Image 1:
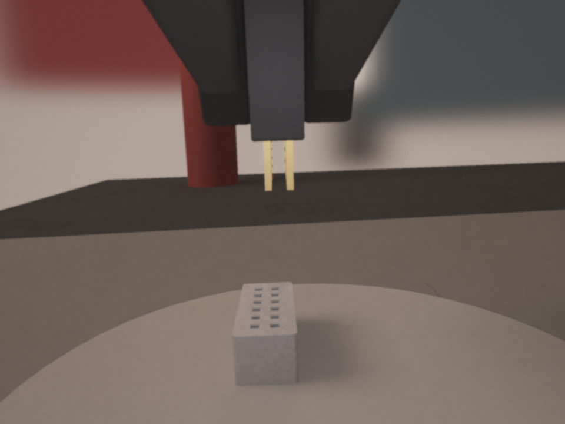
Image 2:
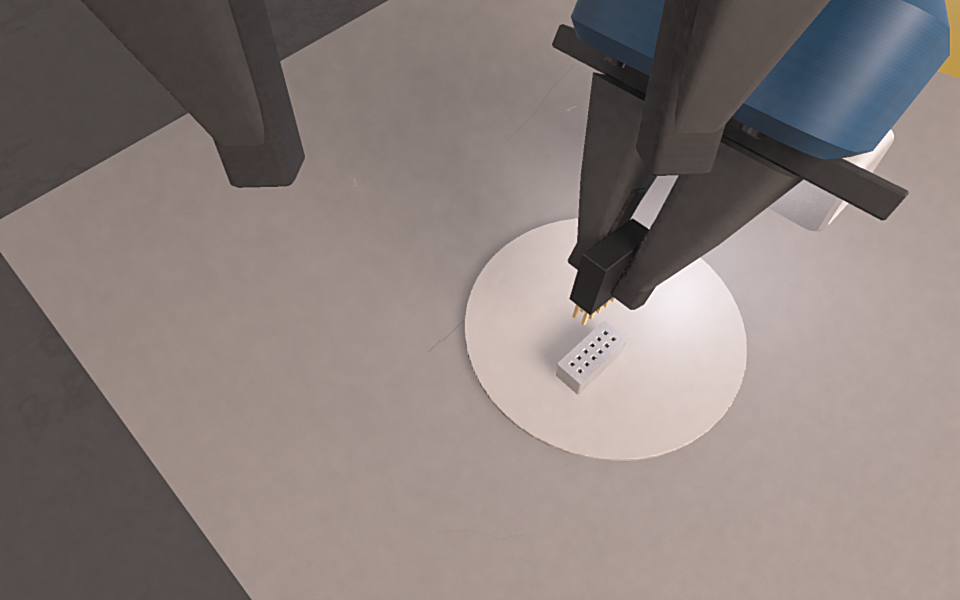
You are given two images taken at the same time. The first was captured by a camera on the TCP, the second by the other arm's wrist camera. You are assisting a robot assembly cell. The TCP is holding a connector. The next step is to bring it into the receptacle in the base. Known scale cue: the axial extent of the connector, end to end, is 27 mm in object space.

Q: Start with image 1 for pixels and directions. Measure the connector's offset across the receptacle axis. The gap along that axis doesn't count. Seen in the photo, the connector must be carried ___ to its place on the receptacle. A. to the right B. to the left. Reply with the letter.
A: B
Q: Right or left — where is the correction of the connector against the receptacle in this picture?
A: Left
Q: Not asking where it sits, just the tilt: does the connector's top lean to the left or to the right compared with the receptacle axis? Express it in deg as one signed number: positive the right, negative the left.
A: 0
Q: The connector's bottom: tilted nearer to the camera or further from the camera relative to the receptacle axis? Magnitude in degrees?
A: further, 8°
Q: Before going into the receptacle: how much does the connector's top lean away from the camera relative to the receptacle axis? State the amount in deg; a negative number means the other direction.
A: -8
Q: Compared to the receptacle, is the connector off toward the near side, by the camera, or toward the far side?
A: Toward the near side, 0.9 mm.
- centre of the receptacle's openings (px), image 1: [266, 305]
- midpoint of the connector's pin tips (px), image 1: [279, 176]
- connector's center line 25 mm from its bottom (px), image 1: [274, 25]
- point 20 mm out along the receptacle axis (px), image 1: [261, 203]
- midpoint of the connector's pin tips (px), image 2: [597, 305]
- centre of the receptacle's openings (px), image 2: [593, 351]
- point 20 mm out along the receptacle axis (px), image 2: [601, 321]
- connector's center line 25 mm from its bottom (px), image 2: [617, 249]
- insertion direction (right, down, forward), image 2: [0.05, 0.55, 0.84]
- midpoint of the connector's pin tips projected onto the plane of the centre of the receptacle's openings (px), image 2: [587, 343]
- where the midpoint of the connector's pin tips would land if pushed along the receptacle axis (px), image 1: [283, 306]
